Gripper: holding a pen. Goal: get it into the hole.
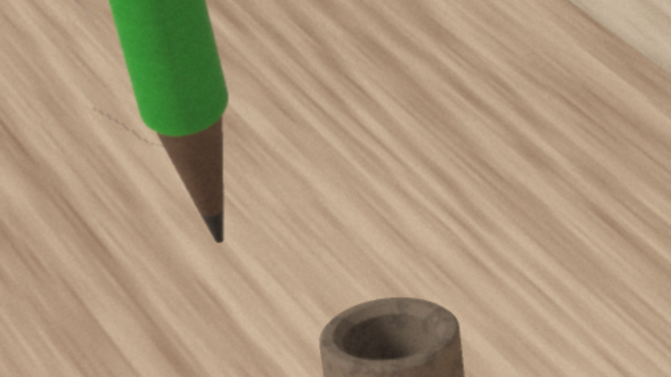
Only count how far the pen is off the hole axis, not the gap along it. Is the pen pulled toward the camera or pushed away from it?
pushed

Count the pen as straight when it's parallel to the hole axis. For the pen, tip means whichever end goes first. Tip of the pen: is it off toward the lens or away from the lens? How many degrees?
Away from the lens, 19°

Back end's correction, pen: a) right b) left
a

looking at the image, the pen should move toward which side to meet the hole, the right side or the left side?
the right side

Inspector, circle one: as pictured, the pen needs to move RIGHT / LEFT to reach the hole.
Right
